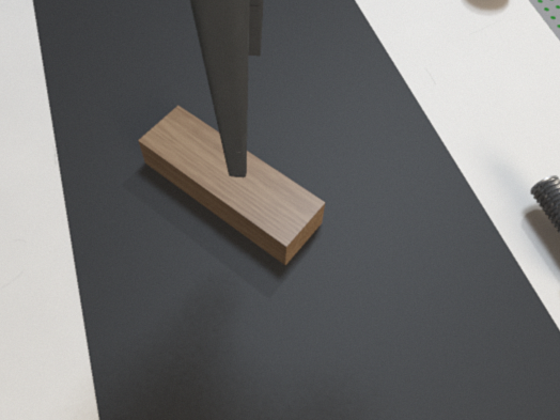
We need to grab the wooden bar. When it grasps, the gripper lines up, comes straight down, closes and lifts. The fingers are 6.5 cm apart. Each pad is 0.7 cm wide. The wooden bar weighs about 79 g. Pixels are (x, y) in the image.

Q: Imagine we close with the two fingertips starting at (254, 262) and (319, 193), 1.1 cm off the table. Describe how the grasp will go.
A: It's held firmly, and lifts cleanly.
